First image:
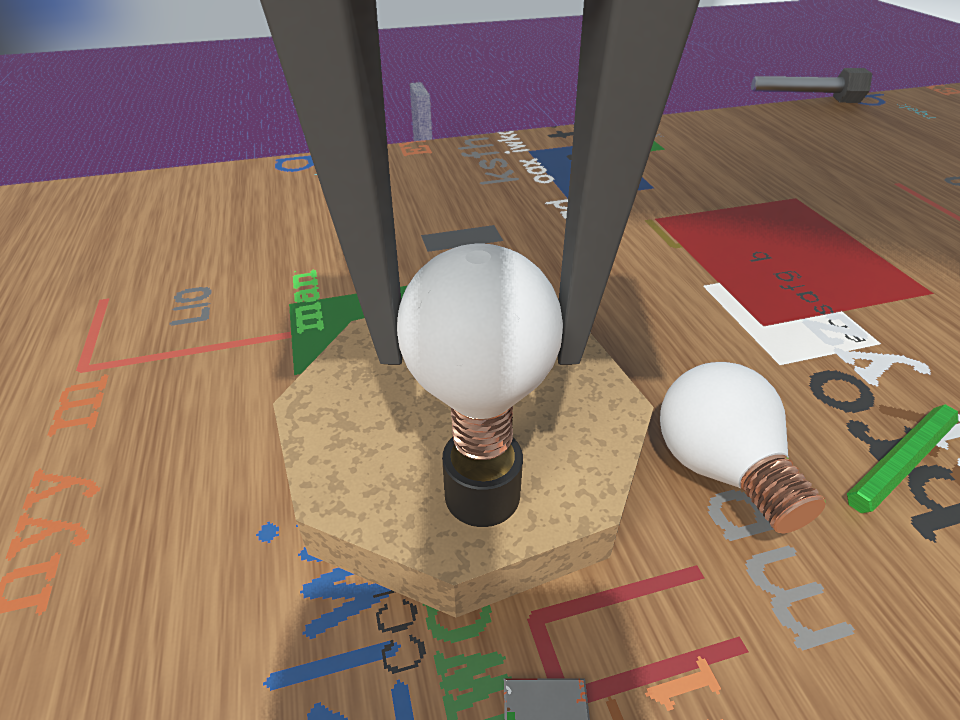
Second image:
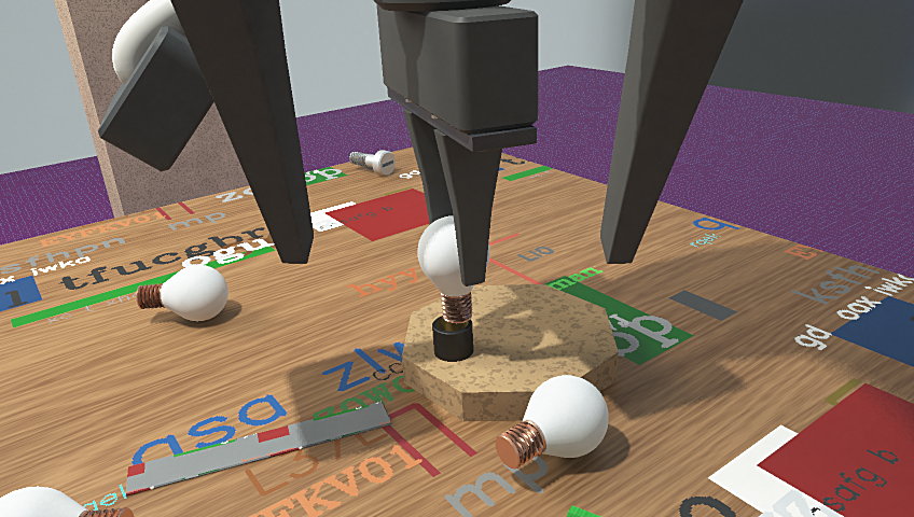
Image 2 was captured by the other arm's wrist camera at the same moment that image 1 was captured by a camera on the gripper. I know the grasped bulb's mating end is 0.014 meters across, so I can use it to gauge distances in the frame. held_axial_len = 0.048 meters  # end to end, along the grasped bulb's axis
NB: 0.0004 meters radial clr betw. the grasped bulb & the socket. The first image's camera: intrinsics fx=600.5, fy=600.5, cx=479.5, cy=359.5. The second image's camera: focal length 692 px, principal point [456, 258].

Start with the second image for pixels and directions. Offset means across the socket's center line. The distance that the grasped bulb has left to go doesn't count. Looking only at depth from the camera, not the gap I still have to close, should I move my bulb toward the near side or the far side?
Toward the near side.
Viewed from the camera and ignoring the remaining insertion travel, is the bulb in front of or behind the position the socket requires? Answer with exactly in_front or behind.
behind
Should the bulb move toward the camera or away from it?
toward
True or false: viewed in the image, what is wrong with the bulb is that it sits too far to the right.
True
